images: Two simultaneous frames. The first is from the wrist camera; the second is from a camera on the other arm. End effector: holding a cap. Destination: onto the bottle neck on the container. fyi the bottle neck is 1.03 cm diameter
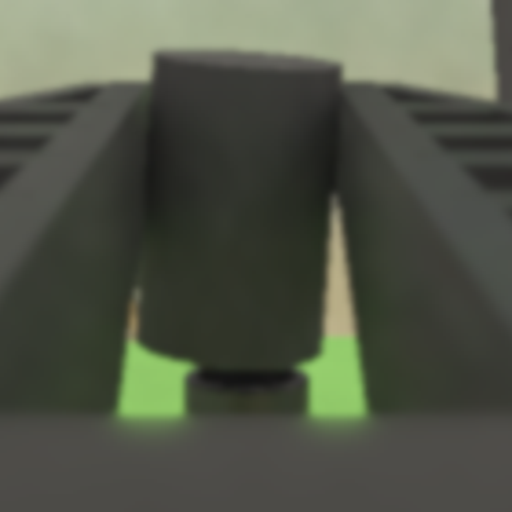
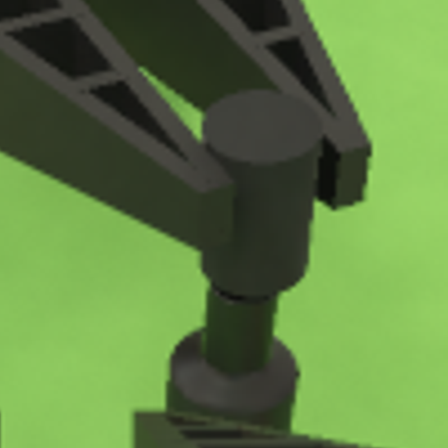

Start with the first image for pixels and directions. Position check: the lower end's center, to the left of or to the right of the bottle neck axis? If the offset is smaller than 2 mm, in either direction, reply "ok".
ok

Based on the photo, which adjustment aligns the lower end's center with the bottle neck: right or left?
right

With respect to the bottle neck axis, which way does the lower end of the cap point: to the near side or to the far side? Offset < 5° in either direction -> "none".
none

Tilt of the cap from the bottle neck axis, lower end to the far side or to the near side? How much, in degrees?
1° to the near side

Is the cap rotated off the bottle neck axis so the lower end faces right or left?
left

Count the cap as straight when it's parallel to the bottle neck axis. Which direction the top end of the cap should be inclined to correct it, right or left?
It should be inclined to the left.

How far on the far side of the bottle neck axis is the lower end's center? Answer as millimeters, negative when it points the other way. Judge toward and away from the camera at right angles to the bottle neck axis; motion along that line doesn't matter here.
-0.6
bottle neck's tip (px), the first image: x=246, y=374
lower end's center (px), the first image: x=228, y=347
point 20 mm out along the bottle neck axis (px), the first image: x=246, y=129
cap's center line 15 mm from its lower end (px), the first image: x=241, y=162
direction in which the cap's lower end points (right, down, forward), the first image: [-0.07, 0.99, 0.08]
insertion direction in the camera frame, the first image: [0.00, 1.00, 0.10]
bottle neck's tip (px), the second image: x=244, y=279
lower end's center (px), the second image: x=253, y=261
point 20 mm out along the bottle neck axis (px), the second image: x=259, y=163
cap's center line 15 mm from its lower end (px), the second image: x=258, y=177
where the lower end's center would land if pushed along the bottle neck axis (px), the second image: x=251, y=274
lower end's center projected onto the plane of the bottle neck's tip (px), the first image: x=228, y=376

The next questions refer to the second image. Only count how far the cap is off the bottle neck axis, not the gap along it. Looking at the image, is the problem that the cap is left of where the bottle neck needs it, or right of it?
It's right of it.

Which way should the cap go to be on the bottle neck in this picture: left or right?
left

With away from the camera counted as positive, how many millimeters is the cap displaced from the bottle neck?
1.3 mm
